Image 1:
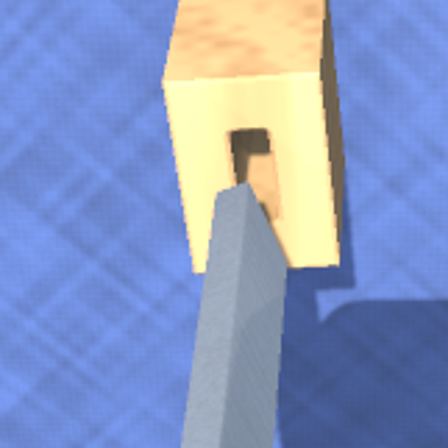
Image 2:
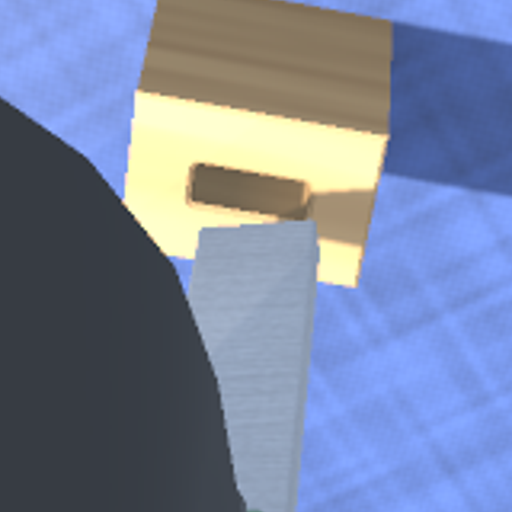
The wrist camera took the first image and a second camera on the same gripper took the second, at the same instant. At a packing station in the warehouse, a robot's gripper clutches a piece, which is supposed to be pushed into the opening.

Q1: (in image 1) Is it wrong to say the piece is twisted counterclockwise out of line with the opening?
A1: No

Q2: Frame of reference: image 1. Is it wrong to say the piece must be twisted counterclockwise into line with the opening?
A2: Yes

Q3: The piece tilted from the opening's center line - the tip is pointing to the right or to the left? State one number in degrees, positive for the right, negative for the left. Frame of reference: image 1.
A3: -0.3

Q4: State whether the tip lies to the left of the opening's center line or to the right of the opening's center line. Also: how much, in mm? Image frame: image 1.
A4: Right, 0.4 mm

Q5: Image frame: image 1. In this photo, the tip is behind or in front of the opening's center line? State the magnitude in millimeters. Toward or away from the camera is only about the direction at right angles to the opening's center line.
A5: Behind, 1.3 mm

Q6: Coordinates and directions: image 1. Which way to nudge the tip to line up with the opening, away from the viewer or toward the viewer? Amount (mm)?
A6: Toward, 1.3 mm

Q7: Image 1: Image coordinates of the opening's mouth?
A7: [254, 179]

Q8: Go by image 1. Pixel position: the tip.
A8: [251, 229]

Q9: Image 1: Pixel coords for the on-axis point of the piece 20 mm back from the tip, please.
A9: [240, 337]

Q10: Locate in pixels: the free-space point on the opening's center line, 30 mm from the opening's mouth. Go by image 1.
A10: [235, 337]

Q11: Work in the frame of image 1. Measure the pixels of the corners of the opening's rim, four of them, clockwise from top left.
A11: [228, 133], [267, 131], [279, 222], [241, 225]

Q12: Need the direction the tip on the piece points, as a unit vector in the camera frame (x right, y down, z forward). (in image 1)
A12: [0.00, -0.66, 0.75]

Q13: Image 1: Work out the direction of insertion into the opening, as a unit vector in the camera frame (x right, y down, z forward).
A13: [0.01, -0.67, 0.74]

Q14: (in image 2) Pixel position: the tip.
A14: [259, 242]

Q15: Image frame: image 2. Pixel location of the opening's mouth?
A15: [250, 195]

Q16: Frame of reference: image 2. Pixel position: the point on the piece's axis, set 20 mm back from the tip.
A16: [243, 365]

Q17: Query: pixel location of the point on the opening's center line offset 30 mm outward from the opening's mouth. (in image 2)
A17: [227, 377]

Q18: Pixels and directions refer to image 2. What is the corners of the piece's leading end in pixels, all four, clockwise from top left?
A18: [198, 227], [315, 219], [320, 257], [204, 265]

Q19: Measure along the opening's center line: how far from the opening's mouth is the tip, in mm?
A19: 8.1 mm

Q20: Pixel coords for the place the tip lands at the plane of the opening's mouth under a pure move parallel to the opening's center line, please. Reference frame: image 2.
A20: [265, 197]

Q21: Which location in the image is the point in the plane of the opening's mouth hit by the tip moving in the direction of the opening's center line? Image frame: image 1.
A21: [256, 190]
